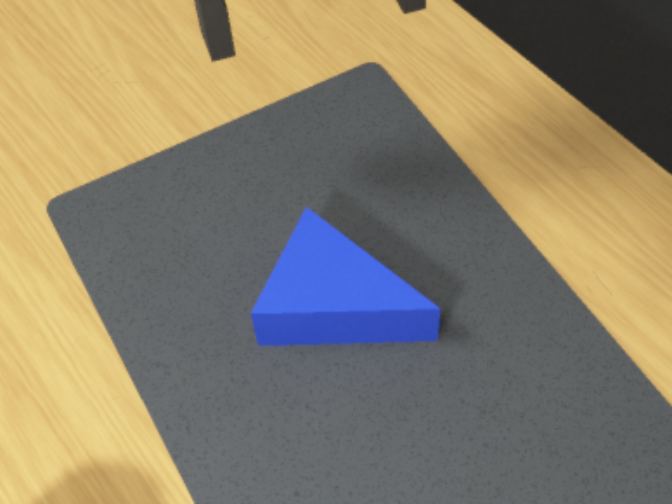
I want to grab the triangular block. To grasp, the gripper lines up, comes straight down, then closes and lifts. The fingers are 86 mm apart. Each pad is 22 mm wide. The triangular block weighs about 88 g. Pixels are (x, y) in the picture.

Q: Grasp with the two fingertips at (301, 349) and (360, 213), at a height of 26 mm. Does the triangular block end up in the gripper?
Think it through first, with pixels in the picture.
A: Way in: clear.
The fingers overlap it by 7 mm from their tips.
Width at the pads: 55 mm
Once gripped, the pads press on it about 20° from head-on.
Weight: about 88 g
Center of mass: (333, 291), 2 mm horizontally from the middle of where it's gripped
The pads can hold that.
Answer: Yes.
